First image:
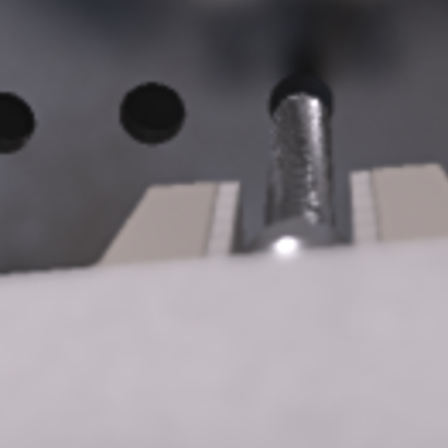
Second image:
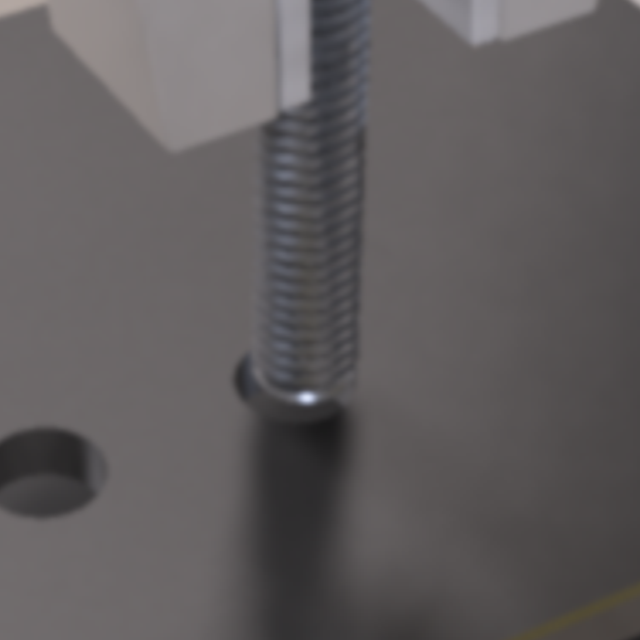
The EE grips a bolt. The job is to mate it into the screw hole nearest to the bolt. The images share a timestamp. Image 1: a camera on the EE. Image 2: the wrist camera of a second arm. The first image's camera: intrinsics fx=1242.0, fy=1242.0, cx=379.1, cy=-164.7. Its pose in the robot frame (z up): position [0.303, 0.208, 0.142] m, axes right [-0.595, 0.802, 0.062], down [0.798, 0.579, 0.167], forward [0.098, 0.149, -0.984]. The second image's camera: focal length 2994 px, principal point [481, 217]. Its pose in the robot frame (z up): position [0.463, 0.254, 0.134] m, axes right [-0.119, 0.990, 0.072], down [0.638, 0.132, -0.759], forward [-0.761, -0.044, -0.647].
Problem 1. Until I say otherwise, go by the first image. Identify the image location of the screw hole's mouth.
[301, 104]
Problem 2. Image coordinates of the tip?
[302, 120]
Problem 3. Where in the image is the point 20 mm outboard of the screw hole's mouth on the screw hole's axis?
[301, 190]
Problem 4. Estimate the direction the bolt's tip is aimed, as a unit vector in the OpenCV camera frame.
[-0.05, -0.14, 0.99]
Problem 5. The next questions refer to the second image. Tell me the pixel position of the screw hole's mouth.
[294, 379]
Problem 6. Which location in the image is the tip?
[305, 368]
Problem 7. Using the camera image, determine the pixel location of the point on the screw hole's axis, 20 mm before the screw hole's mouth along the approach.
[307, 99]
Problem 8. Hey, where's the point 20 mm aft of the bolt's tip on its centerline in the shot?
[311, 79]
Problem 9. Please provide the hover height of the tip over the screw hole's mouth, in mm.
2 mm
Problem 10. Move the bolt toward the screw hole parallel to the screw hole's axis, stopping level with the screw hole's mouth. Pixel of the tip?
[304, 391]
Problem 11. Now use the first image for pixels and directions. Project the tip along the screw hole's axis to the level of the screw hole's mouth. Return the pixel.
[301, 114]
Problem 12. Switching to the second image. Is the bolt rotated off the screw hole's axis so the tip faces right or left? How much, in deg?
right, 1 deg
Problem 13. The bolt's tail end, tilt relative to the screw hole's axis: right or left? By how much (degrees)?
left, 1 deg
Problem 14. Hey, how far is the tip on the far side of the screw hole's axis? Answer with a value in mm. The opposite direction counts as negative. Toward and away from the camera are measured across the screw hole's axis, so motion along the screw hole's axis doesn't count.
-1
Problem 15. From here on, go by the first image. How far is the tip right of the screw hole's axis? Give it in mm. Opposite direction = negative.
0
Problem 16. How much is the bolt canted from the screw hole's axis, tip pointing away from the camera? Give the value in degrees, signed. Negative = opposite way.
1
